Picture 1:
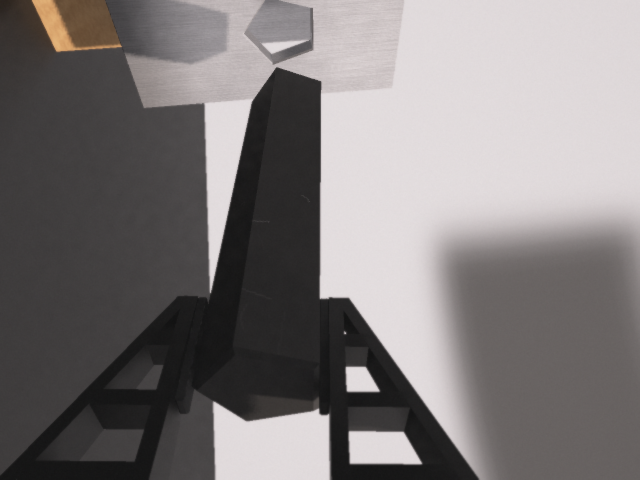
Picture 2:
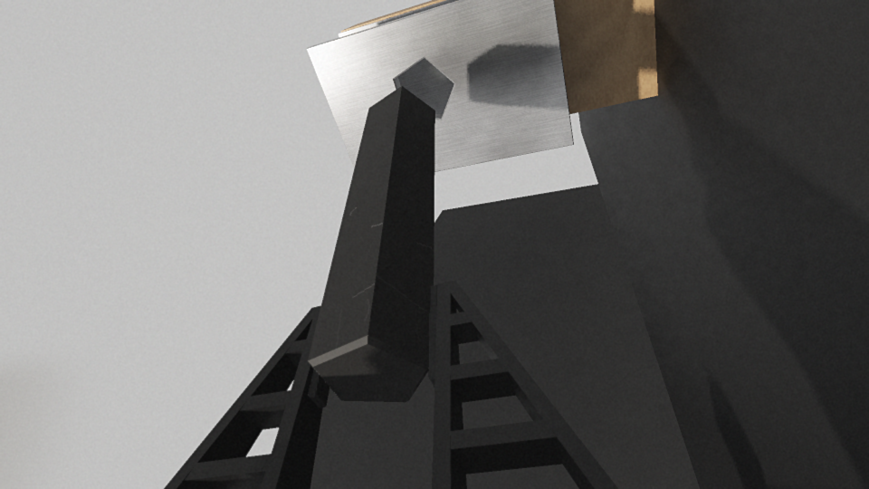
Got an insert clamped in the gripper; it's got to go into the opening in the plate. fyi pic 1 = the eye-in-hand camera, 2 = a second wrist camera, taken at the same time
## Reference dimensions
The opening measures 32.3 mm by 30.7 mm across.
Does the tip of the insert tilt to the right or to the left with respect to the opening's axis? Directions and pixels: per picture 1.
Right

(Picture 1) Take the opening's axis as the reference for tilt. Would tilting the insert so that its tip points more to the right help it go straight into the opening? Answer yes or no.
no

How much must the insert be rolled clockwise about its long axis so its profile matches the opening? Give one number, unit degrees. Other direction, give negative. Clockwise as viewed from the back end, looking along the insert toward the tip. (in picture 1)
-1.3

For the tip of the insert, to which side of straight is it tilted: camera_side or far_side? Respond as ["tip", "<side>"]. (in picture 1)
["tip", "far_side"]

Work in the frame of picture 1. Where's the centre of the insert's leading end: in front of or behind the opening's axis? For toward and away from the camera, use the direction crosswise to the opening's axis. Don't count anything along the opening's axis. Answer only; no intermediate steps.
Behind

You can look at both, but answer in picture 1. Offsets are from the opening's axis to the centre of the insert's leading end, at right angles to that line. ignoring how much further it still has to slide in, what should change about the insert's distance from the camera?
make it closer
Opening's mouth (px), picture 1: (281,31)
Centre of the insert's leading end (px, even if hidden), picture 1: (290,100)
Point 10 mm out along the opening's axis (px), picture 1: (283,45)
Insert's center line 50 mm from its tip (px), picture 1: (282,173)
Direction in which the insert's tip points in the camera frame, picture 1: [0.00, -0.68, 0.74]
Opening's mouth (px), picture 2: (423,91)
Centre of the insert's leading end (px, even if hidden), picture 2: (402,117)
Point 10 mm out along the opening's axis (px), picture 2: (419,97)
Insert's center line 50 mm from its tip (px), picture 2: (394,182)
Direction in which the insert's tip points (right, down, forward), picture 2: [0.00, -0.68, 0.74]
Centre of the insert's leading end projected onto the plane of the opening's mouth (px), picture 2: (423,90)
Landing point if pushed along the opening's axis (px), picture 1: (281,33)

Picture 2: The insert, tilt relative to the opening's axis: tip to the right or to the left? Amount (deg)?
Left, 10.2 degrees
